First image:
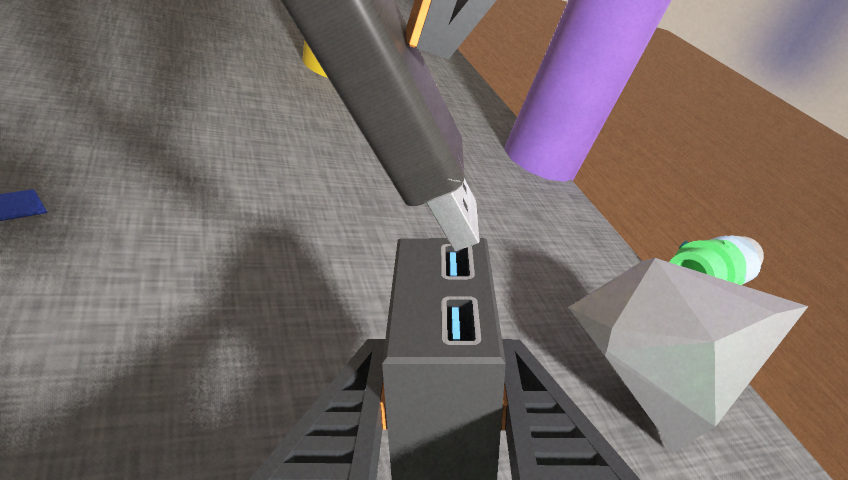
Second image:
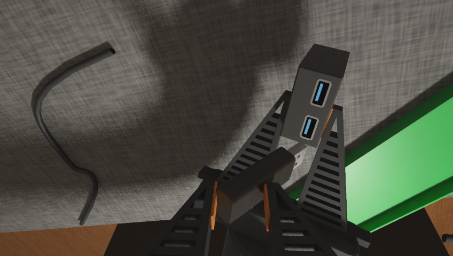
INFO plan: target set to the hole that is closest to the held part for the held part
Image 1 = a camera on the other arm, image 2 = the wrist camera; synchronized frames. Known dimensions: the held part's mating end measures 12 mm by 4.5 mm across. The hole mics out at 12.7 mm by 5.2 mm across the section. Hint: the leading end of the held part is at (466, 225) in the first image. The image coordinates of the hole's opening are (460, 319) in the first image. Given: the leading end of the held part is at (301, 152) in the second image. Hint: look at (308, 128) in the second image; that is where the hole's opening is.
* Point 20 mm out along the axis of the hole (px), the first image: (461, 229)
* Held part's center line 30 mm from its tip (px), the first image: (381, 70)
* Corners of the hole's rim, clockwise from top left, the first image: (446, 299), (472, 299), (476, 341), (447, 341)
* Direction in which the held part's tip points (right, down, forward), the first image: [0.44, 0.71, 0.55]
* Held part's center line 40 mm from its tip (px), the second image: (241, 193)
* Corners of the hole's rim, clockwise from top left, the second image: (307, 116), (317, 119), (310, 139), (301, 135)
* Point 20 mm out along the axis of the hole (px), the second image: (301, 146)
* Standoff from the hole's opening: 21.9 mm
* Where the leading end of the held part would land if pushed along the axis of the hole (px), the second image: (309, 131)
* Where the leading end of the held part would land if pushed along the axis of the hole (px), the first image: (464, 325)
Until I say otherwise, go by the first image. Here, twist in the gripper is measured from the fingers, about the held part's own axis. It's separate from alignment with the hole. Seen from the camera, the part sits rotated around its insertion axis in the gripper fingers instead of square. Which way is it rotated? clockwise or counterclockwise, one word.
clockwise
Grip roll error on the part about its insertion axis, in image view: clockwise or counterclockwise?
clockwise
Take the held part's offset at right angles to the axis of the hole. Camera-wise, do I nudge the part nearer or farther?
farther
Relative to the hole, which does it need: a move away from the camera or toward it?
away
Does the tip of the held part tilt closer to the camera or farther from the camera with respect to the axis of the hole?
Farther
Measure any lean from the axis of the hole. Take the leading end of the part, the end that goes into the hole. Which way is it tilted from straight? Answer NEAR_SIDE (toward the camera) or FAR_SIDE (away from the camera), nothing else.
FAR_SIDE
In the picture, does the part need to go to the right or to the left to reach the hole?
It needs to go to the left.
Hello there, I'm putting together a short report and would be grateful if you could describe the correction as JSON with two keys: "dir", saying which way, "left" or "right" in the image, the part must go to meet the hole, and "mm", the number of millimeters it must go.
{"dir": "left", "mm": 0.7}
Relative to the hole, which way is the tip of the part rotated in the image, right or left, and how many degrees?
Right, 24.2 degrees
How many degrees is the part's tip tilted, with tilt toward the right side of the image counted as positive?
24.2°
